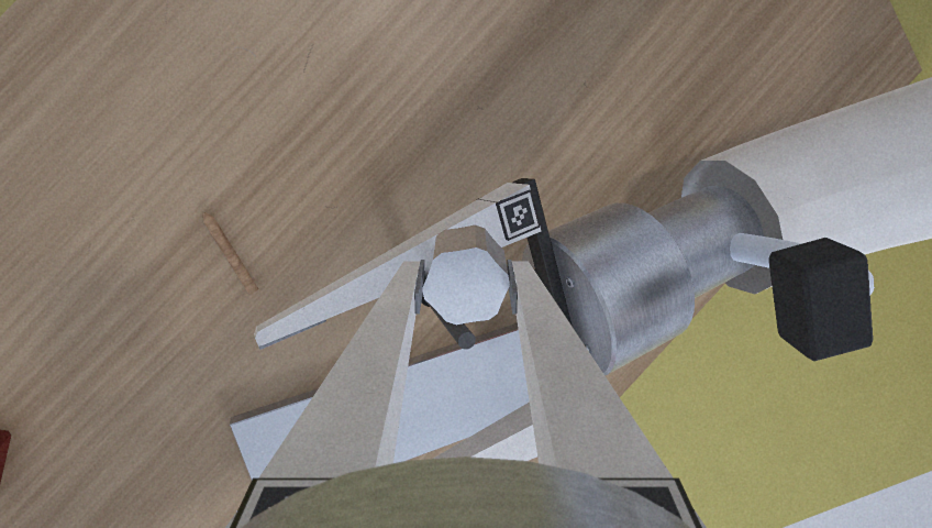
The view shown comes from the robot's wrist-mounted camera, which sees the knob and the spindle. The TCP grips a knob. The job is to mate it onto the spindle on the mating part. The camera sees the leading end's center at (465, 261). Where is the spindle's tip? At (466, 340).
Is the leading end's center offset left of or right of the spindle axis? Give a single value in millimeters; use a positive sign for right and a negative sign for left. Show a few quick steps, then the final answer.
Leading end at (465, 261), spindle at (466, 340)
Gap along the axis ≈ 6.1 mm
Pushed straight on, it lands at (461, 257)
Its miss has a component of 5.8 px left
Scale that way ≈ 2.56 px/mm
Offset = 5.8 / 2.56 = 2.3 mm
Answer: -2.3

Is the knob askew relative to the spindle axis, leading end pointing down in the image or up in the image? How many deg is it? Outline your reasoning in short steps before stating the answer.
Leading end at (465, 261)
20 mm back along its center line: (465, 285)
If it were straight, that would be at (483, 275)
The difference has a component of 9.3 px down in the image
At about 2.96 px/mm, that's 9.3 / 2.96 = 3.1 mm
Its back end leans asin(3.1 / 20) = 9° that way, so its leading end points up in the image
Answer: up, 9°

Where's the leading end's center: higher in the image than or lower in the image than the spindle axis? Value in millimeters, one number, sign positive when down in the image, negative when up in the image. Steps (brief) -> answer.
Leading end at (465, 261), spindle at (466, 340)
Gap along the axis ≈ 6.1 mm
Pushed straight on, it lands at (461, 257)
Its miss has a component of 84.2 px up in the image
Scale that way ≈ 2.54 px/mm
Offset = 84.2 / 2.54 = 33.1 mm
Answer: -33.1
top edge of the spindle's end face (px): (466, 332)
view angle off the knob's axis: 23°
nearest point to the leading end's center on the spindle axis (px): (471, 346)
